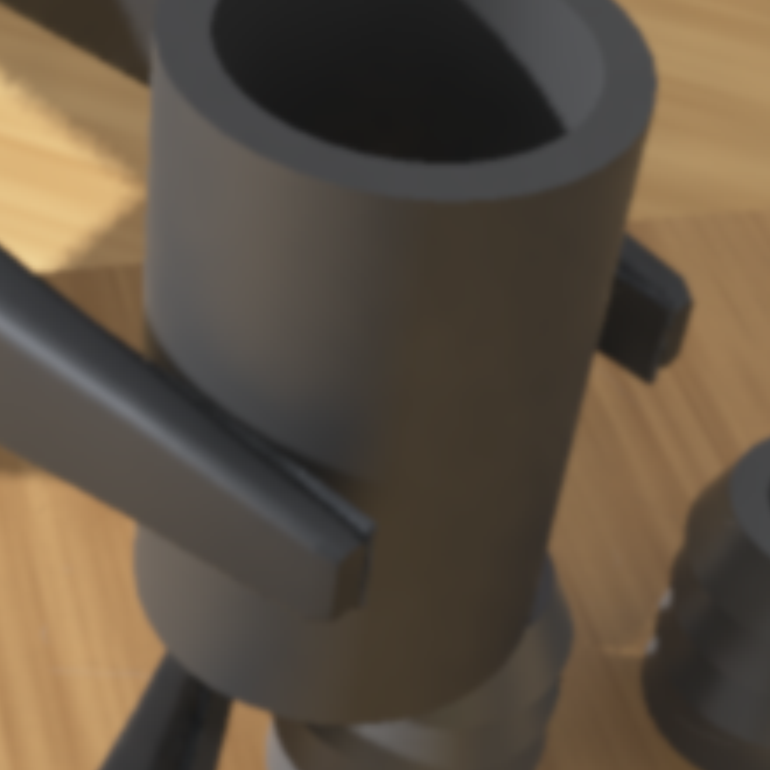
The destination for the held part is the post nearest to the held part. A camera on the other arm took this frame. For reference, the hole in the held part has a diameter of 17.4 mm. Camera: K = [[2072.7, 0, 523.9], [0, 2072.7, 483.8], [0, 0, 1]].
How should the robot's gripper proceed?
Move the held part 0.56 cm right and 0.20 cm farther from the camera. Then guide it straight on.
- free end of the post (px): (439, 562)
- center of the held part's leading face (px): (336, 570)
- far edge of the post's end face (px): (450, 481)
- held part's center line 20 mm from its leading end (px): (374, 295)
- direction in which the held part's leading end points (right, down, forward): [-0.16, 0.70, 0.70]
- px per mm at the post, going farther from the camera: 12.9
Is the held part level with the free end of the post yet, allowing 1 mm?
yes
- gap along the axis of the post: 0.01 cm
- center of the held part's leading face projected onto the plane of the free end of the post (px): (336, 572)
